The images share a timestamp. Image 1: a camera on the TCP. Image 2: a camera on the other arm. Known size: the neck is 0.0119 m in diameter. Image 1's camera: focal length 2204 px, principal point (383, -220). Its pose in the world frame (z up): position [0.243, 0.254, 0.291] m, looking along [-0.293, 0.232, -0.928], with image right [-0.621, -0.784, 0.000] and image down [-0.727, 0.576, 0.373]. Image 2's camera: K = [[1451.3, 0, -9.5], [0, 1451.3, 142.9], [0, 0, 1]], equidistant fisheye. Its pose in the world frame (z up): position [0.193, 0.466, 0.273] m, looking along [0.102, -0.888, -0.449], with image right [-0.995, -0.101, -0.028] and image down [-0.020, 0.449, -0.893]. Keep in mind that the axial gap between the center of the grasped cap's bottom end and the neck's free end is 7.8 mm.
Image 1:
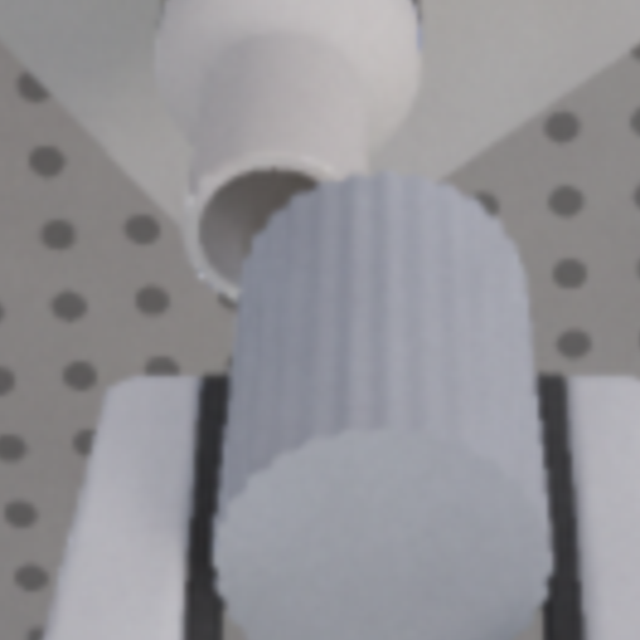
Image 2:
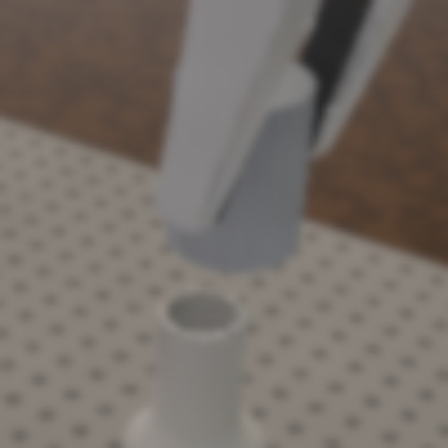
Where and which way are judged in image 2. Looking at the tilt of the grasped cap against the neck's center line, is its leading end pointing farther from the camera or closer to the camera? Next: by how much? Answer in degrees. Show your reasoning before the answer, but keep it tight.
If it were straight, the grasped cap would be seen about 60° from end-on
It's seen about 59° from end-on
Its rear end leans 60 - 59 = 1° closer to the camera, so its leading end points farther from the camera
=> Farther, 1°
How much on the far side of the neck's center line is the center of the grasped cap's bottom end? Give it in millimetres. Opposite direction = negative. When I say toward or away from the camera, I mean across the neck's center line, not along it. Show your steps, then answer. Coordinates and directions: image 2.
Image 2: leading end at (232, 237), neck at (202, 312)
Image 1: leading end at (382, 293), neck at (274, 233)
Let g be the gap along the axis, d the offset away from image 2's camera, and s the offset to the right in image 2
s ≈ 3.3 mm
In image 2 it looks 9.9 mm out along the axis: 0.84 g + 0.55 d - 0.01 s = 9.9
In image 1 it looks 3.1 mm out along the axis: 0.55 g - 0.53 d + 0.64 s = 3.1
Solving: g = 7.8 mm, d = 6.2 mm
=> 6.2
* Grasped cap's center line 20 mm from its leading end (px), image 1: (382, 527)
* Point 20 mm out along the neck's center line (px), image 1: (257, 435)
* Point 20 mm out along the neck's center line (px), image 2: (209, 175)
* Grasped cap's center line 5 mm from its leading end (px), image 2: (235, 203)
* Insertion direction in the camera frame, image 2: [0.03, 0.89, 0.45]
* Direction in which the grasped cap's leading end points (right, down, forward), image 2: [0.01, 0.89, 0.47]
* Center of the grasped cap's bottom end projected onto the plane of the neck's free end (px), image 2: (229, 287)
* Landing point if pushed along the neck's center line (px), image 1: (382, 221)
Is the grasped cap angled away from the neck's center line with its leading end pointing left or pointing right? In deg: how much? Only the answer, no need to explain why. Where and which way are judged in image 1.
0°
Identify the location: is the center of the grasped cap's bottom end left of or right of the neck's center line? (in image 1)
Right
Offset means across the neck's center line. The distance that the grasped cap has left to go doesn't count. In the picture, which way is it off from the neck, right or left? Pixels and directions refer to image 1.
right
